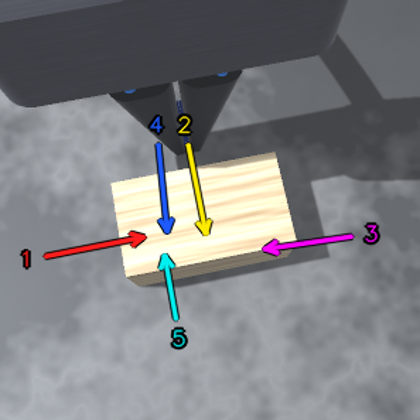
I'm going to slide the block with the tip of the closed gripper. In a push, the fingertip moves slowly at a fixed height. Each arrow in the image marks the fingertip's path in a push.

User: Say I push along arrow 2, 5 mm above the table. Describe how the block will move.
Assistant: It slides along with almost no turn.
